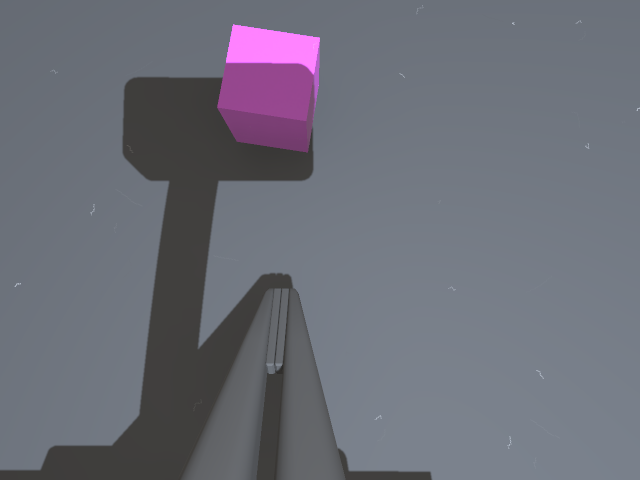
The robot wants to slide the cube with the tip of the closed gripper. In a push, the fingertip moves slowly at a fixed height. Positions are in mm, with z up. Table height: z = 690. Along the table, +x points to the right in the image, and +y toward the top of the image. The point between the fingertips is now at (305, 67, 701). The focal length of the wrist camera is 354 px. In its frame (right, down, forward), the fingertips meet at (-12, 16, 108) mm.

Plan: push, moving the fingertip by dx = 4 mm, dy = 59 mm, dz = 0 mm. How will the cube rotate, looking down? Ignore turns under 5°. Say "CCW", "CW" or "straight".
CCW

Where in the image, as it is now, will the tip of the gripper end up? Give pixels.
(297, 106)

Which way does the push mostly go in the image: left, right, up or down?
up

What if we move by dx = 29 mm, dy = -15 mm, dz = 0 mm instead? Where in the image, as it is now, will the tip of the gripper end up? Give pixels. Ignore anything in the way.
(378, 342)

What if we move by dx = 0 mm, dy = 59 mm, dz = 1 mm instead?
(283, 106)

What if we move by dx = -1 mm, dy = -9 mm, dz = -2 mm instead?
(279, 320)

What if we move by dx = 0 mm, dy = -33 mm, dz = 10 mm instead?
(277, 420)

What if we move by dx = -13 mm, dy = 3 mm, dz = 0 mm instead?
(239, 282)
